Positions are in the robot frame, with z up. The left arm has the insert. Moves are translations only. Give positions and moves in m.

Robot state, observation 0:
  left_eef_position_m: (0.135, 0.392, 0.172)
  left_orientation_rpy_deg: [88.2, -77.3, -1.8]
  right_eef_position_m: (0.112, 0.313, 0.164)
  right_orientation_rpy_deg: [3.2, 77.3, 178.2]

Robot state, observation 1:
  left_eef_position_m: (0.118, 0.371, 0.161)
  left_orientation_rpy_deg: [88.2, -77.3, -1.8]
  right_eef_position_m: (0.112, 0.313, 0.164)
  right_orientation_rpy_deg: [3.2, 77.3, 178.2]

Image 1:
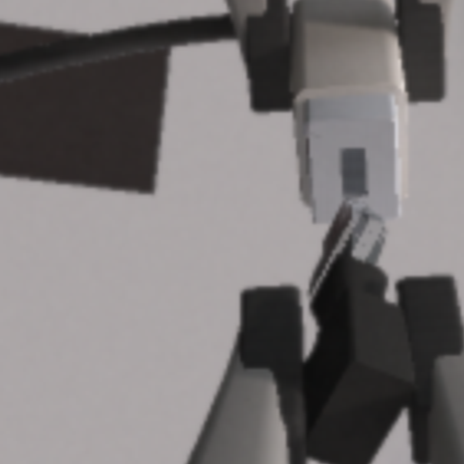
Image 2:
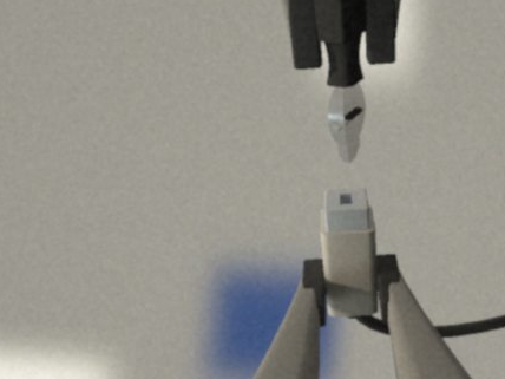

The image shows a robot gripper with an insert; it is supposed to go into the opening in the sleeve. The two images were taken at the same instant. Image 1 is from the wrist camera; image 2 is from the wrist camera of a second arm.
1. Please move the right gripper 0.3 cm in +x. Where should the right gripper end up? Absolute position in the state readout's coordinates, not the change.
(0.115, 0.313, 0.164)

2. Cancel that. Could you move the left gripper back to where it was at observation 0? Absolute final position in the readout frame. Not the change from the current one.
(0.135, 0.392, 0.172)

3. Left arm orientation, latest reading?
[88.2, -77.3, -1.8]
